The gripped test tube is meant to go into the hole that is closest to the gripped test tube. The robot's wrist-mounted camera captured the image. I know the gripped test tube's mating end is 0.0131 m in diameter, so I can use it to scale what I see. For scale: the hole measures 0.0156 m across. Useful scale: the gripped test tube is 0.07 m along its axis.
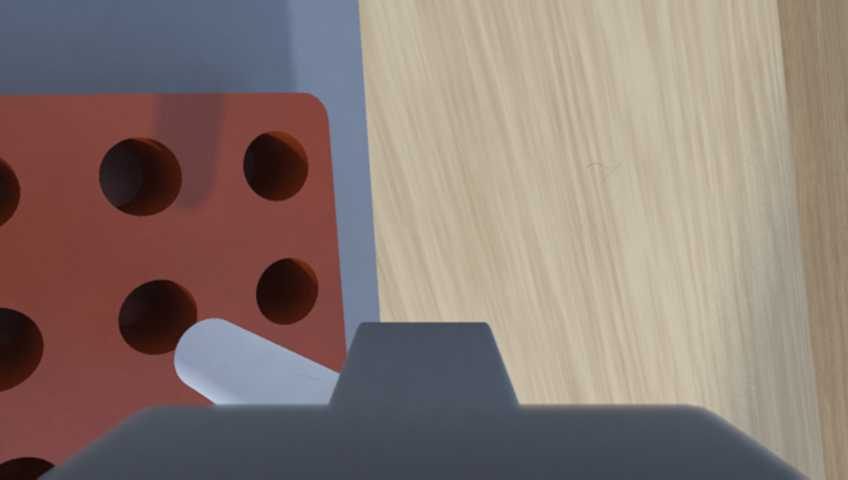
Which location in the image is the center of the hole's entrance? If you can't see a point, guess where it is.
(159, 317)
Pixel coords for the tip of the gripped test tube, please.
(206, 352)
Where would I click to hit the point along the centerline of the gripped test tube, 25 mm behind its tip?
(279, 392)
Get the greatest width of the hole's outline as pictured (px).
82 px
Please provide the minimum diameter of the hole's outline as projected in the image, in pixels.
73 px
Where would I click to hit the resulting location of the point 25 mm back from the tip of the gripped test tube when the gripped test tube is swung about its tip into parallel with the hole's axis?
(261, 388)
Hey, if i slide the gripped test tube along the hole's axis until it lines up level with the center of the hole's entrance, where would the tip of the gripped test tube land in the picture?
(175, 331)
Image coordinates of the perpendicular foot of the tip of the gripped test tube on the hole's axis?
(188, 336)
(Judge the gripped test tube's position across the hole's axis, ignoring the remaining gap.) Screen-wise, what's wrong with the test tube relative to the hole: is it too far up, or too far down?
It's too far down on the screen.
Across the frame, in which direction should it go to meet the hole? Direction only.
left
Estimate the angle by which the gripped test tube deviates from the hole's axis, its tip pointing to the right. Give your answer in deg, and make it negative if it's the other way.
-7
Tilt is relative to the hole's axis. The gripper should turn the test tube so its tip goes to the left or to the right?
So the tip goes to the right.
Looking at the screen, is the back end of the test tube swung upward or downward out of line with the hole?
downward
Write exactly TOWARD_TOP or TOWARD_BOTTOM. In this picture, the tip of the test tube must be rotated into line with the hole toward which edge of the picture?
TOWARD_BOTTOM
